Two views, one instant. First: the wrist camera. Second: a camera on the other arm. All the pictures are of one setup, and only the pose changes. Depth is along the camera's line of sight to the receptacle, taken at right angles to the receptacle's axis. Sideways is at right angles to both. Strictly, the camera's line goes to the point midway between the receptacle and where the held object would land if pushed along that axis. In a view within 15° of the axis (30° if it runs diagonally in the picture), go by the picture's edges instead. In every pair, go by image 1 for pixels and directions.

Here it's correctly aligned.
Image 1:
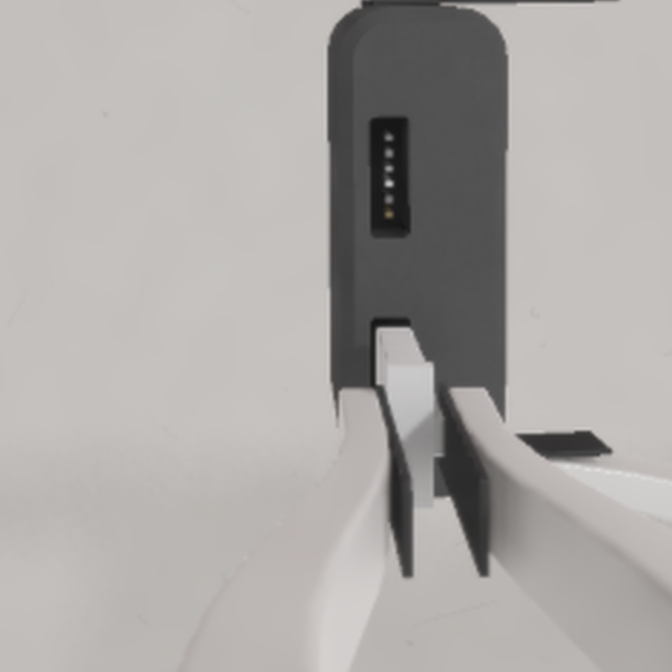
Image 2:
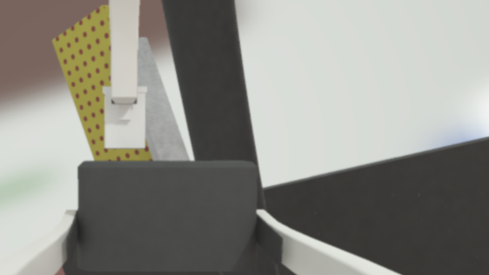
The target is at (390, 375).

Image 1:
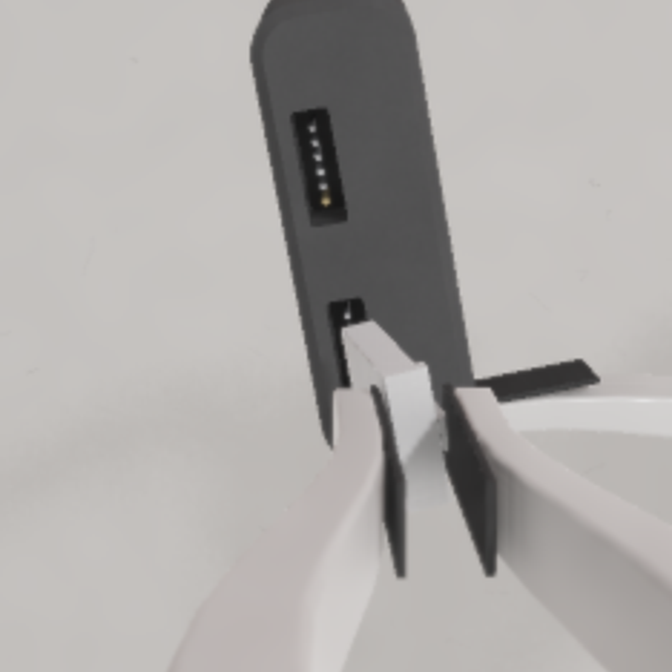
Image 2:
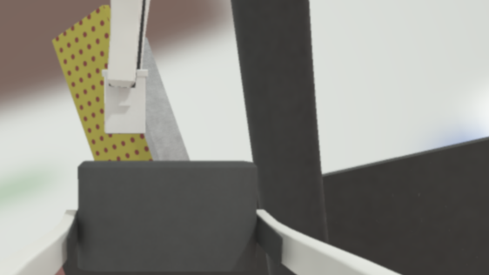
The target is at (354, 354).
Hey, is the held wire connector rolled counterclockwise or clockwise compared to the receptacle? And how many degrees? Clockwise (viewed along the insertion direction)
0°

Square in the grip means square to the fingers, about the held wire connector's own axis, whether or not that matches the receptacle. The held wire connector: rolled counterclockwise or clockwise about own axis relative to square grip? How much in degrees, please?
counterclockwise, 10°

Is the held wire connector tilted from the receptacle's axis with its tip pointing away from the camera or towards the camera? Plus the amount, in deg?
away, 1°

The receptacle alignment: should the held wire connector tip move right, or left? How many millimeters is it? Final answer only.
left, 1.7 mm

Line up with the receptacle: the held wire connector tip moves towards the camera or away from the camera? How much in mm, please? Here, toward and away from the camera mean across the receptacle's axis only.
away, 0.3 mm

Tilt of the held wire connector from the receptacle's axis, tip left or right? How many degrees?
left, 13°

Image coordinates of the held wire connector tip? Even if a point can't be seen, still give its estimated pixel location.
(367, 379)

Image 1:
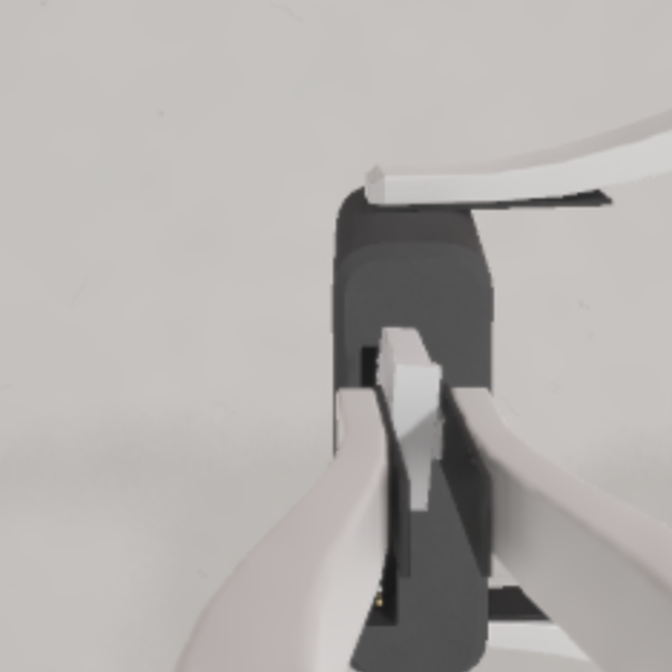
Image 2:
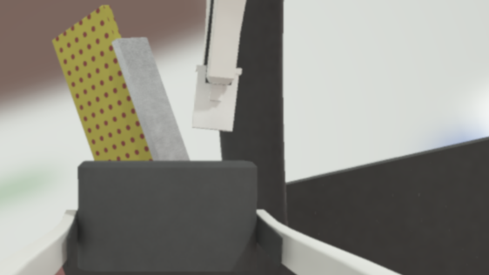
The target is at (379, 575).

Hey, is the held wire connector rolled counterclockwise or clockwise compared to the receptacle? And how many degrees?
clockwise, 6°

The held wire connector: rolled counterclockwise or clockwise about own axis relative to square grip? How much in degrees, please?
clockwise, 6°

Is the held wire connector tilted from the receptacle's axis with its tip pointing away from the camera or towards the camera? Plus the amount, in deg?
away, 5°

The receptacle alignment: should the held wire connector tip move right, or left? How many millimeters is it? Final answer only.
left, 3.1 mm

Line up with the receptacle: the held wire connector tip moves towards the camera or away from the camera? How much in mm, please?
away, 32.5 mm

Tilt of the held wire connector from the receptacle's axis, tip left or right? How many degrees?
left, 4°

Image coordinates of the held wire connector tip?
(394, 385)

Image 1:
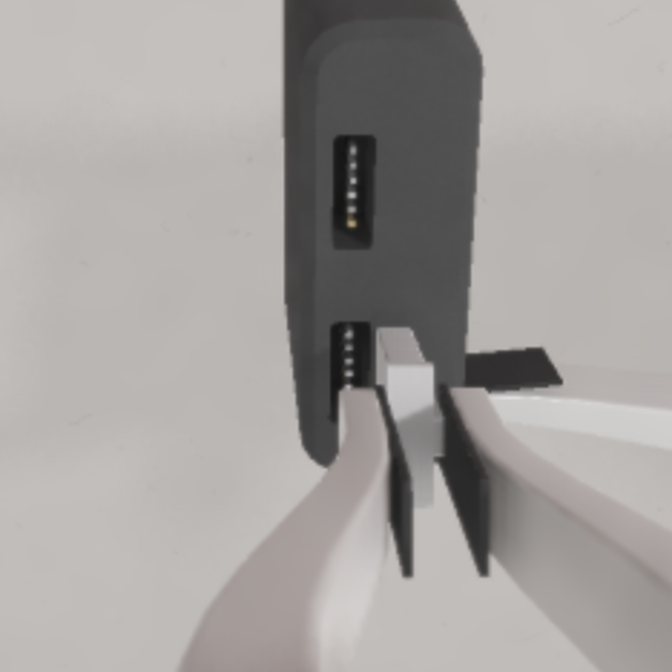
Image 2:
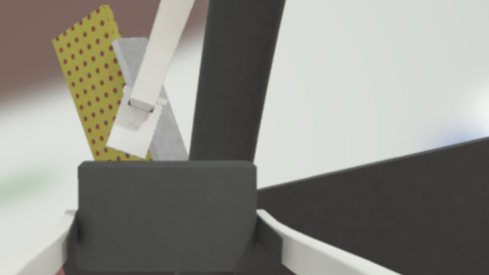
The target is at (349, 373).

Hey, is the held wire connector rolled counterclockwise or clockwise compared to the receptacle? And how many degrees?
0°

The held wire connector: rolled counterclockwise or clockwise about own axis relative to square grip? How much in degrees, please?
0°

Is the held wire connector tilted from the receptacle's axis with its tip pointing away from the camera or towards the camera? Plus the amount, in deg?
away, 19°

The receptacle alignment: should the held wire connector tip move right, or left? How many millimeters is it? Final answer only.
left, 5.2 mm

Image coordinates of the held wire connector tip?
(393, 385)

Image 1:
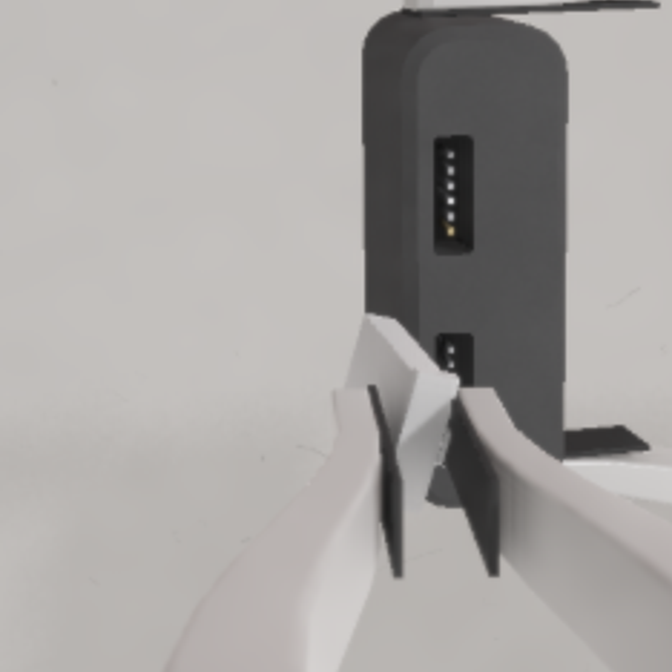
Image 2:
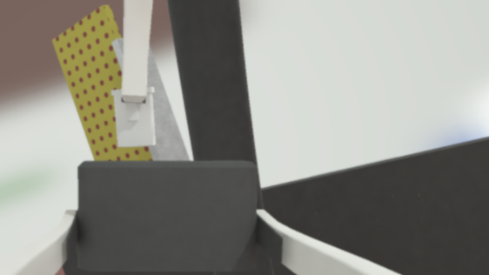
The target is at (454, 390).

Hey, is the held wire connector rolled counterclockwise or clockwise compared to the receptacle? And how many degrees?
clockwise, 15°

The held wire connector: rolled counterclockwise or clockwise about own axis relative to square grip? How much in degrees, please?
clockwise, 16°

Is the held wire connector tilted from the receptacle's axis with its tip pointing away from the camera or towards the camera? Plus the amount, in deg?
towards, 7°

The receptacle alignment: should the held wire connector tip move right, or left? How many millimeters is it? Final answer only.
right, 8.7 mm

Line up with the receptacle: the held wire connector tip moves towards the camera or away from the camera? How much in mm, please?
away, 10.3 mm

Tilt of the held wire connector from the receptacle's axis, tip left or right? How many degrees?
left, 4°

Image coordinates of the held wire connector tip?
(364, 370)
